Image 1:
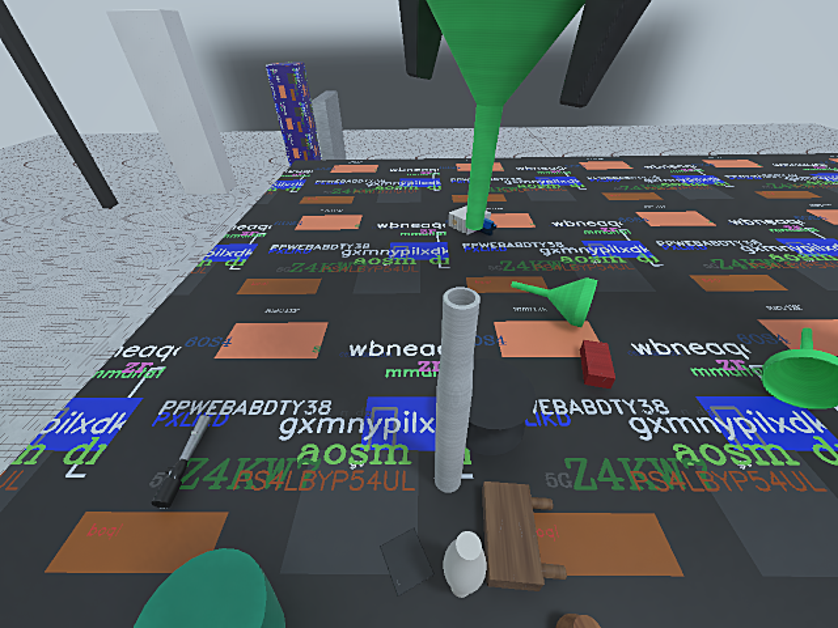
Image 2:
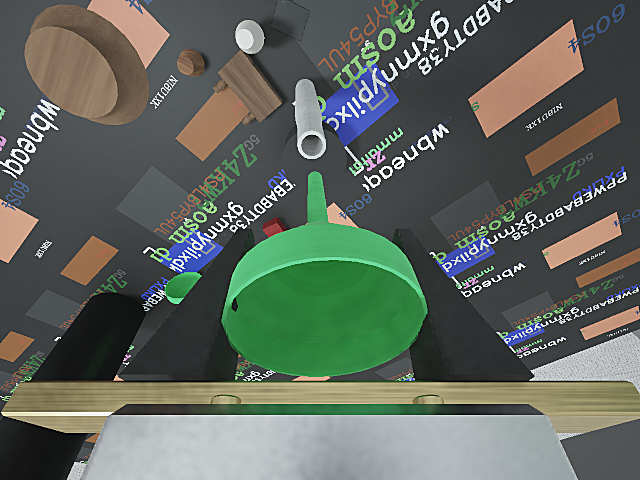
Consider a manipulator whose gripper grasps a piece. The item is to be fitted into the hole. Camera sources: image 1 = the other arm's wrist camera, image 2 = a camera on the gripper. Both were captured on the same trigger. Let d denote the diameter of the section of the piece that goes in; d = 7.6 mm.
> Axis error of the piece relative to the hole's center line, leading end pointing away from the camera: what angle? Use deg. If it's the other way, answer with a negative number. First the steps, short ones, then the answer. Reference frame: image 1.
If it were straight, the piece would be seen about 65° from end-on
It's seen about 67° from end-on
Its tail end leans 67 - 65 = 2° farther from the camera, so its leading end points closer to the camera
Answer: -2
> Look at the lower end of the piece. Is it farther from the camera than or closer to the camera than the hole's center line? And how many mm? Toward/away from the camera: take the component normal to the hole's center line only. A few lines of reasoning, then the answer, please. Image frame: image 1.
Image 1: leading end at (473, 226), hole at (461, 297)
Image 2: leading end at (314, 178), hole at (311, 145)
Let g be the gap along the axis, d the offset away from image 1's camera, and s the offset to the right in image 1
s ≈ 2.4 mm
In image 1 it looks 25.0 mm out along the axis: 0.8 g + 0.59 d - 0.01 s = 25.0
In image 2 it looks 13.5 mm out along the axis: 0.33 g + 0.84 d + 0.43 s = 13.5
Solving: g = 28.6 mm, d = 3.6 mm
Answer: farther, 3.6 mm
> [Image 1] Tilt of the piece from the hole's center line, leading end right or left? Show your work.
Leading end at (473, 226)
50 mm back along its center line: (497, 48)
If it were straight, that would be at (489, 48)
The difference has a component of 7.6 px right
At about 3.87 px/mm, that's 7.6 / 3.87 = 2.0 mm
Its tail end leans asin(2.0 / 50) = 2° that way, so its leading end points left
Answer: left
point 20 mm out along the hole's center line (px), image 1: (464, 252)
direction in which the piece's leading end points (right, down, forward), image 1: [-0.03, 0.79, 0.62]
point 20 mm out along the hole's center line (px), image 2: (313, 160)
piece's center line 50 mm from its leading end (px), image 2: (320, 256)
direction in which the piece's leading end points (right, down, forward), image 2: [-0.05, -0.64, 0.77]
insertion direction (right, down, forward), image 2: [-0.06, -0.60, 0.79]
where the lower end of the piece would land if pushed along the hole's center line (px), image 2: (312, 154)
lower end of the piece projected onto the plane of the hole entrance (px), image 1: (468, 291)
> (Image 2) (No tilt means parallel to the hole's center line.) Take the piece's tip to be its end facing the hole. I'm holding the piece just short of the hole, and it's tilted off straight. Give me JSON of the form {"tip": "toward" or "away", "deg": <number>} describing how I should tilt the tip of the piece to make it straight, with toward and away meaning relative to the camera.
{"tip": "away", "deg": 3}
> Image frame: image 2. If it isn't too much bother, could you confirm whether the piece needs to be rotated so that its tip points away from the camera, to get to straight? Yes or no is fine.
Yes
